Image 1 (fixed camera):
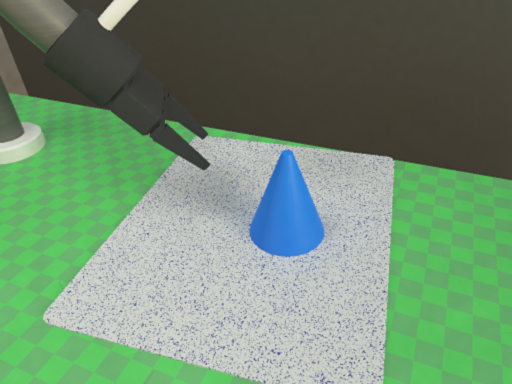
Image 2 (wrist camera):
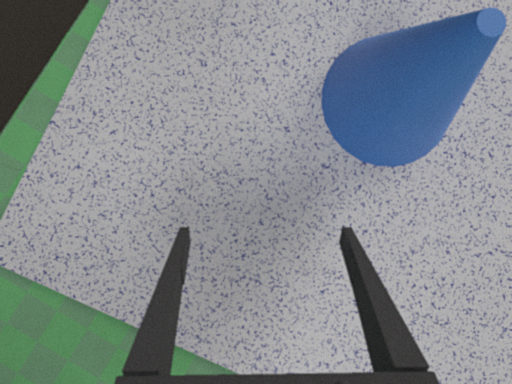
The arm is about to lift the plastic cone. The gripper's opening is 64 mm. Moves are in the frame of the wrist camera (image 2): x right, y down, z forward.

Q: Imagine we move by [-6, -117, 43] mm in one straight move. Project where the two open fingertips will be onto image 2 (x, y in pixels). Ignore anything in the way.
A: [193, 6] and [311, 8]

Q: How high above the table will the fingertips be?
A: 24 mm

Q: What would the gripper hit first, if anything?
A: Nothing

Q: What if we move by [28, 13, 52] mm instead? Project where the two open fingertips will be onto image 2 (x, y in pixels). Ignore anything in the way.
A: [256, 246] and [369, 245]

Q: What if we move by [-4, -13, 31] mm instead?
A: [192, 201] and [319, 201]
